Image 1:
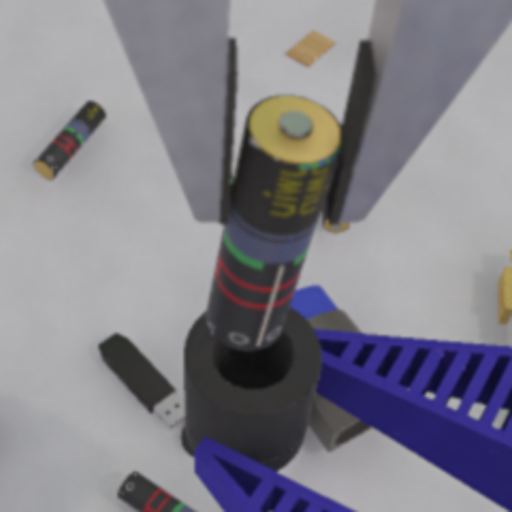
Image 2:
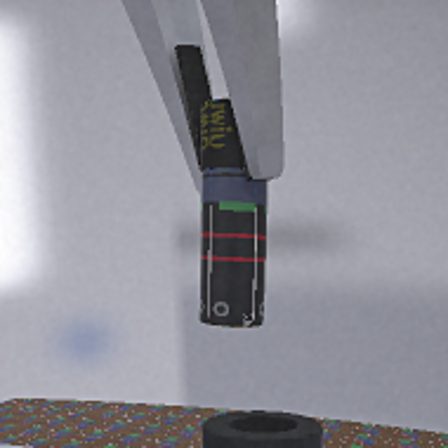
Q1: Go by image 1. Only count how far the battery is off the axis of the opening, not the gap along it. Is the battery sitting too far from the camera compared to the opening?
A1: No
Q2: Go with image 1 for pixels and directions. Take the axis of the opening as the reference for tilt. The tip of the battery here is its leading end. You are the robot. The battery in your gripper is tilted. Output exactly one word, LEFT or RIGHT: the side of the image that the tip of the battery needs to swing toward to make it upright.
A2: RIGHT
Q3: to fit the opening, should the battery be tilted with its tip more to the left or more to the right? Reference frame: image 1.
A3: right
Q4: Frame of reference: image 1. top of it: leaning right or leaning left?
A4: right
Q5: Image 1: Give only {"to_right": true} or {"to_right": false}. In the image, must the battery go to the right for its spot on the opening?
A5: {"to_right": true}
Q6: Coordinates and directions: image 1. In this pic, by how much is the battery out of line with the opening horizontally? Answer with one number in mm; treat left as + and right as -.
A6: +2.2 mm
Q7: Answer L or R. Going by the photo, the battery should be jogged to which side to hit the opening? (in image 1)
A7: R
